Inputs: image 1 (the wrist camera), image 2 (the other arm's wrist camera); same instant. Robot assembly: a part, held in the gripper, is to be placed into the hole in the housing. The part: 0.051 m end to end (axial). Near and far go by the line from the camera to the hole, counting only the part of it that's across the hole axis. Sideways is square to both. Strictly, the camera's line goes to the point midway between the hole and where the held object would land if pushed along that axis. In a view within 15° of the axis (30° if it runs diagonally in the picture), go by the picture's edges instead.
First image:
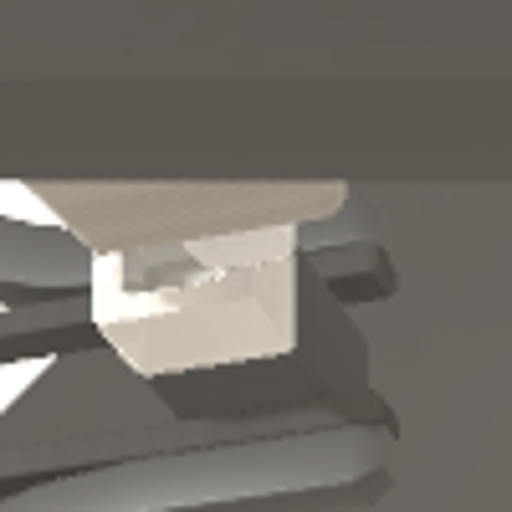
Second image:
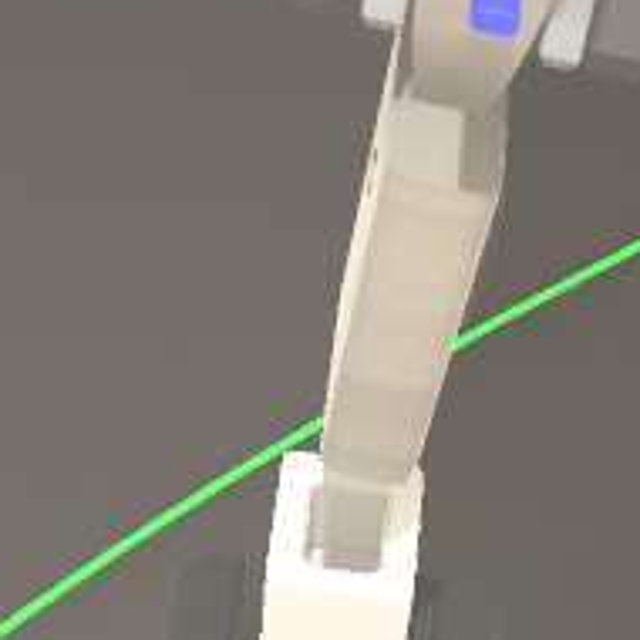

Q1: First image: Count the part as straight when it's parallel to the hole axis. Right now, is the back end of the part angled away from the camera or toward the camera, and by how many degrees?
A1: Toward the camera, 5 degrees
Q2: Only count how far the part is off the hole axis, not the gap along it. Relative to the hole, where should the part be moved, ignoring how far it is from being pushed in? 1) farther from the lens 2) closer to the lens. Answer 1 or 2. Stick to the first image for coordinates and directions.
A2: 1
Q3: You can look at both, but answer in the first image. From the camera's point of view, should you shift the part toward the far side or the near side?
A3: The far side
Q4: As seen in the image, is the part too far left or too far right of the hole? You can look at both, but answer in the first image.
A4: Too far right
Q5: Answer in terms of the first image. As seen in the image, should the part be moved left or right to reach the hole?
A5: Left
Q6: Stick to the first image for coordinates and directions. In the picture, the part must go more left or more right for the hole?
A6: More left
